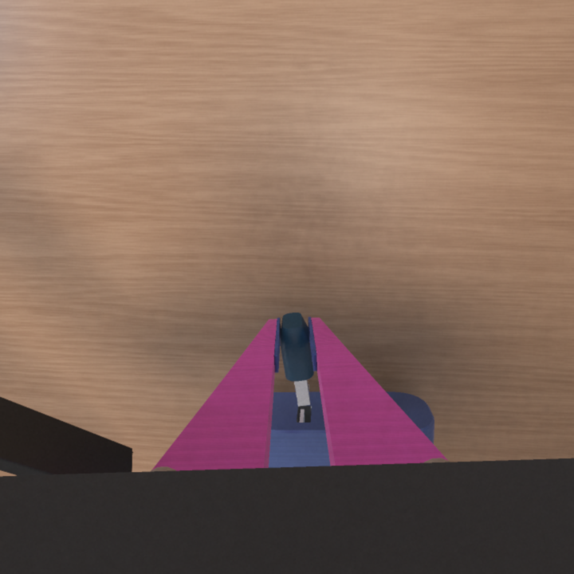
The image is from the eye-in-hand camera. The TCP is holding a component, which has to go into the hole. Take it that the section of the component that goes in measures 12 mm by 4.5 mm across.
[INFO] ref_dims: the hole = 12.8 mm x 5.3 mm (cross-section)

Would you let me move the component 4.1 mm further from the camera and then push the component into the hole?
Not yet. Tilt the component's rear end 6° to the right and 8° further from the camera, pivoting on its tip. Roll it 4° clockwise, as seen from its rear end. Then make that move, and slide it straight in.
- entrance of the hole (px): (304, 413)
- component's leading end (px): (303, 396)
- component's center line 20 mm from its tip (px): (296, 347)
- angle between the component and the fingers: 82°
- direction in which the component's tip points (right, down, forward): [0.14, 0.92, 0.36]
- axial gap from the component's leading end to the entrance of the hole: 9.3 mm
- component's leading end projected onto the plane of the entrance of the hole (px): (304, 419)
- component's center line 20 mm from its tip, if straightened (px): (302, 344)
